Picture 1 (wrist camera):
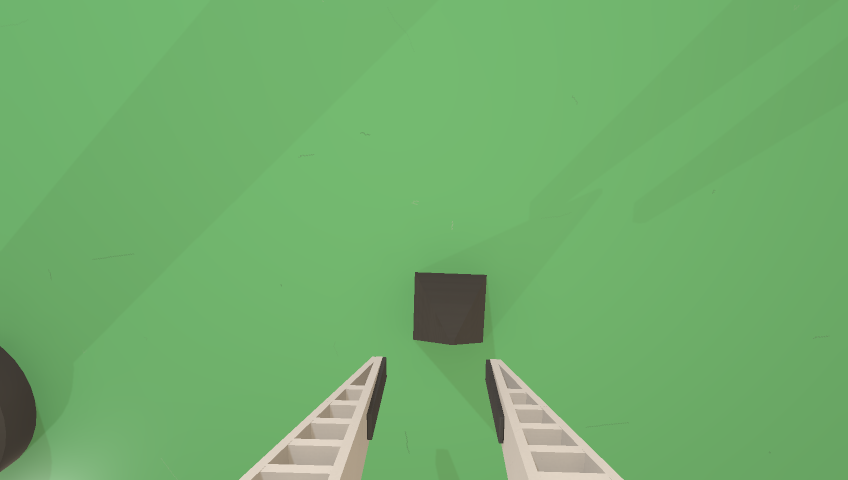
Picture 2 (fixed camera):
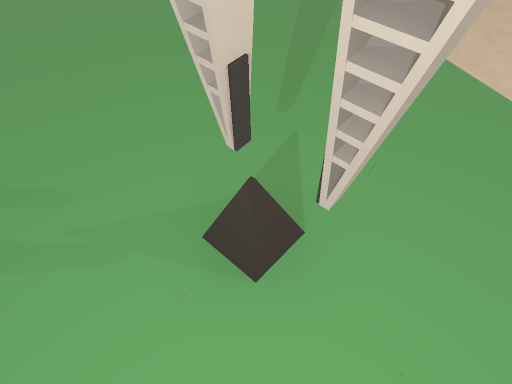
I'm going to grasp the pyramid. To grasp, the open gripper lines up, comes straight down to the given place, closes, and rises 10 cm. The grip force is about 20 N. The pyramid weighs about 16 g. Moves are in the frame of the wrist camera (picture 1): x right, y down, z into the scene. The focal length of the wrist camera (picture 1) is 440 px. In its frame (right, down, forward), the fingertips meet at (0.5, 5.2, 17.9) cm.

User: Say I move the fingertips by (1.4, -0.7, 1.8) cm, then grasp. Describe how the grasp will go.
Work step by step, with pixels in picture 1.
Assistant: Open fingertips: (421, 340) and (511, 342)
Their height above the table: 2.3 cm
Way in: clear.
The fingers overlap it by 1.3 cm from their tips.
Width at the pads: 1.6 cm
Once gripped, the pads press on it about 20° from head-on.
Weight: about 16 g
Center of mass: (449, 315), 0.6 cm horizontally from the middle of where it's gripped
The pads can hold that.
Answer: It's held firmly, and lifts cleanly.
